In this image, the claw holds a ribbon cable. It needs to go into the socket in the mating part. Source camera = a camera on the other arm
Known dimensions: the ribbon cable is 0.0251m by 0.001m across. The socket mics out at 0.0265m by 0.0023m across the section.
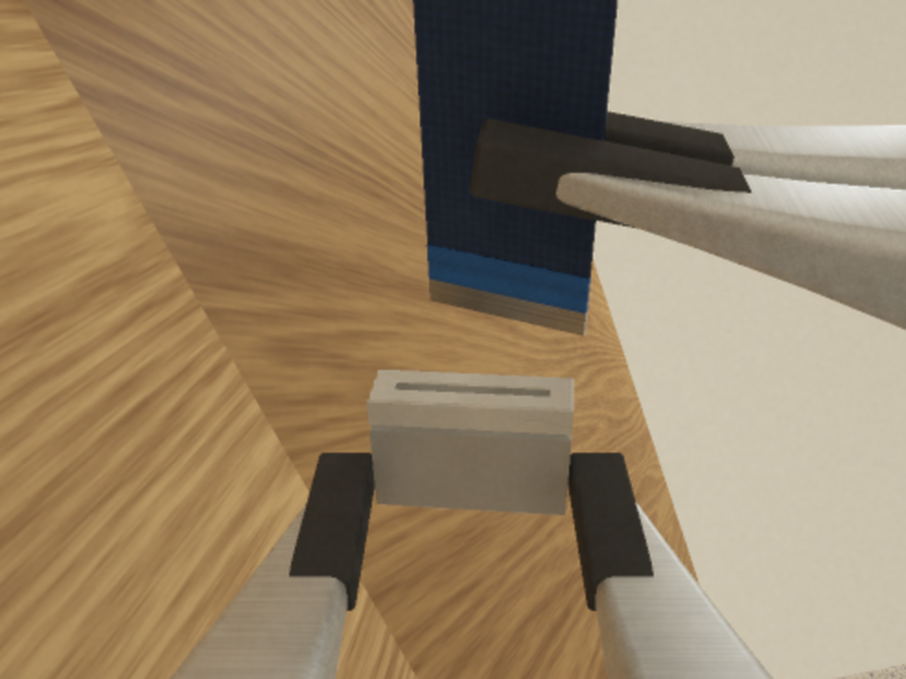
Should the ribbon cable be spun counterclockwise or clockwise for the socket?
Counterclockwise
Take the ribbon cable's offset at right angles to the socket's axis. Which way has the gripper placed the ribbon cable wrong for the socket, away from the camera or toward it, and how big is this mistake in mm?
Toward the camera, 5.5 mm.
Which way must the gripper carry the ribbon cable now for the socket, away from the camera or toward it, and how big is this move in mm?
Away from the camera, 5.5 mm.
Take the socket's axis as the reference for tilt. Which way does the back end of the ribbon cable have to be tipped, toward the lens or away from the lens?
Away from the lens
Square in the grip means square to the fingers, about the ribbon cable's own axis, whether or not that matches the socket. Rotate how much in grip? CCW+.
+17°
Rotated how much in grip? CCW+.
-17°
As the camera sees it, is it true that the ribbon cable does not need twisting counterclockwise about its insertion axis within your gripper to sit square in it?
No
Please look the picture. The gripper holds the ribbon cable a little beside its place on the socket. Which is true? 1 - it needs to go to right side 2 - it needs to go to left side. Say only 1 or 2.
2
